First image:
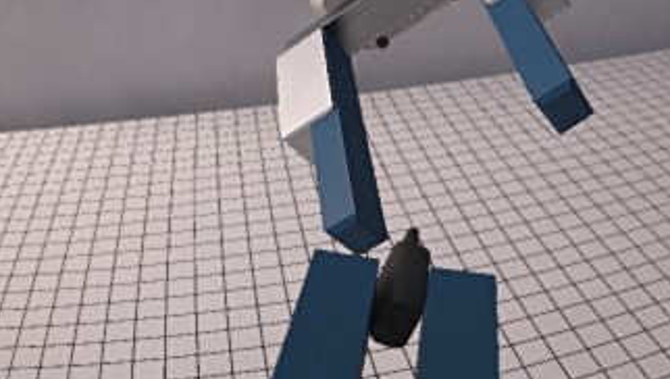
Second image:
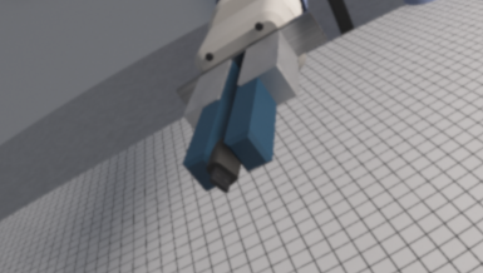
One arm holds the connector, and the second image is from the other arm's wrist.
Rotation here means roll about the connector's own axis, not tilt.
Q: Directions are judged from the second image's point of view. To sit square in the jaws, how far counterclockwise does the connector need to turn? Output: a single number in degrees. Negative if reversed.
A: -15
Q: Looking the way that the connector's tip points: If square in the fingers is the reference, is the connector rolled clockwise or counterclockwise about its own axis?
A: Clockwise
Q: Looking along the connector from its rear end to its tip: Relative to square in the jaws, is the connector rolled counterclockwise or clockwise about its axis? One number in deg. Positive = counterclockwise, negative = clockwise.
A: -15
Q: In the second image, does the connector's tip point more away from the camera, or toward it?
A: Toward
